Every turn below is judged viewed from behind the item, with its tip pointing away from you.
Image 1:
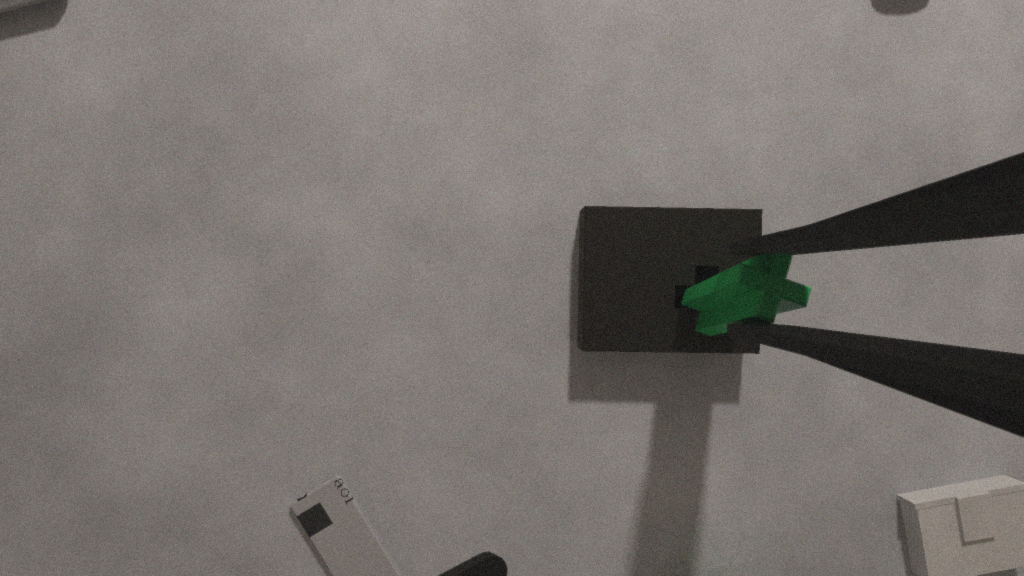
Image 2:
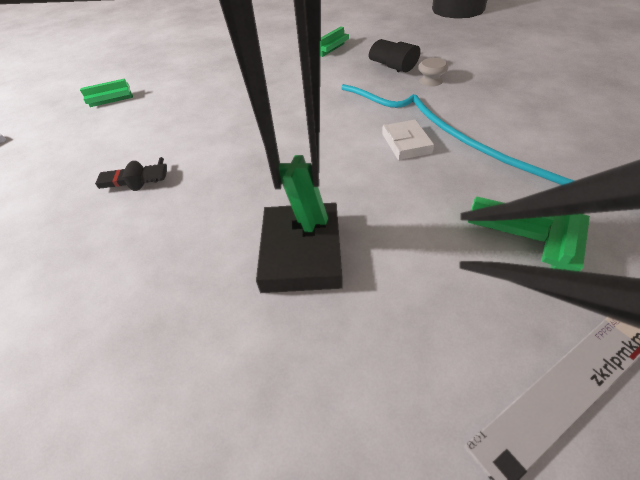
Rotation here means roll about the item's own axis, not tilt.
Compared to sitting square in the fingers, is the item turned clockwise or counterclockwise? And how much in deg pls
clockwise, 19°
